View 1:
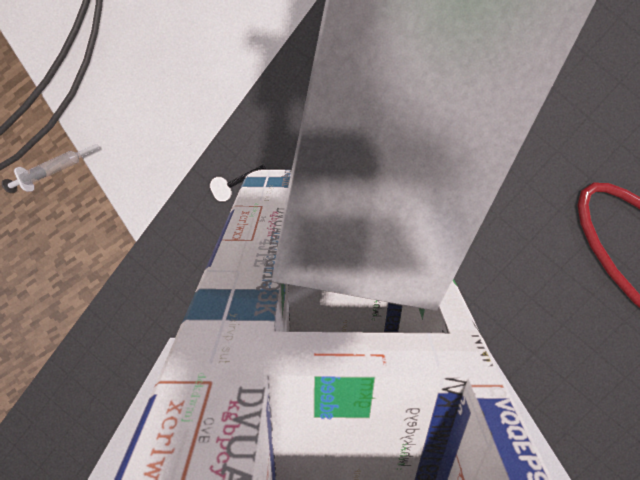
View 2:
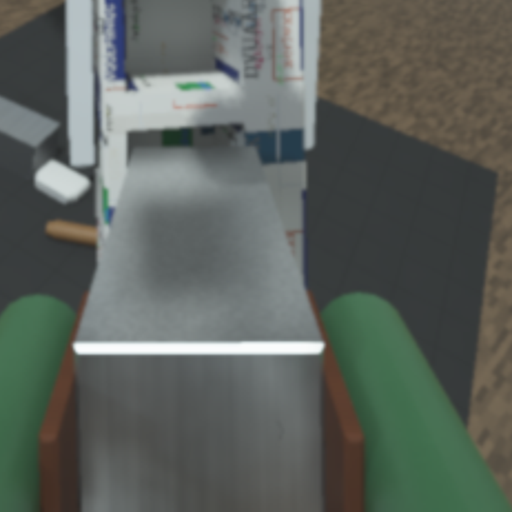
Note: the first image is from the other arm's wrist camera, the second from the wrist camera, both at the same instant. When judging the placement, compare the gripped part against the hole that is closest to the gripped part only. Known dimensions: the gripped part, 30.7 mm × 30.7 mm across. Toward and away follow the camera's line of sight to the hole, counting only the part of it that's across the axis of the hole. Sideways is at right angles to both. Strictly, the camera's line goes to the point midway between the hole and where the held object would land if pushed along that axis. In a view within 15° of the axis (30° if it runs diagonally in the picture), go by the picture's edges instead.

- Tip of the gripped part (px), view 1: (349, 251)
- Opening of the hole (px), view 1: (355, 278)
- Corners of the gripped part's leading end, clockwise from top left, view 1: (287, 206), (402, 230), (431, 310), (275, 282)
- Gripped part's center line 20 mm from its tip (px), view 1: (377, 165)
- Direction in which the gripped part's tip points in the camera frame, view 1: [-0.22, 0.83, 0.51]
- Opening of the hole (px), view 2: (187, 186)
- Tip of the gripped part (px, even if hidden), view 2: (195, 206)
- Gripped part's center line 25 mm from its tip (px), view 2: (196, 249)
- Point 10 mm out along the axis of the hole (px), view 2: (195, 200)
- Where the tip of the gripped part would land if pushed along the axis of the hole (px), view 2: (191, 200)
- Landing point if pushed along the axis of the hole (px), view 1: (348, 268)
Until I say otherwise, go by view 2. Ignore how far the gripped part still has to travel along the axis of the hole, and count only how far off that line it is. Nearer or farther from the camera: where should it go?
nearer
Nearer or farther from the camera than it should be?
farther
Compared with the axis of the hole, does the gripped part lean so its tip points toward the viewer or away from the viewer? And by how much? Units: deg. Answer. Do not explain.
Away, 6°
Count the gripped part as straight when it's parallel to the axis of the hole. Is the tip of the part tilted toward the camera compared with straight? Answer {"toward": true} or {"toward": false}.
{"toward": false}
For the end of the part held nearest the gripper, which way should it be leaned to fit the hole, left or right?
right
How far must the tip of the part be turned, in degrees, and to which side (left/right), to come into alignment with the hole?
10 degrees, left
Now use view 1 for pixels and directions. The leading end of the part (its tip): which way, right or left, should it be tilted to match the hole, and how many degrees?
Right, 12°
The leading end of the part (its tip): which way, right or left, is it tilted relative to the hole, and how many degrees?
Left, 12°
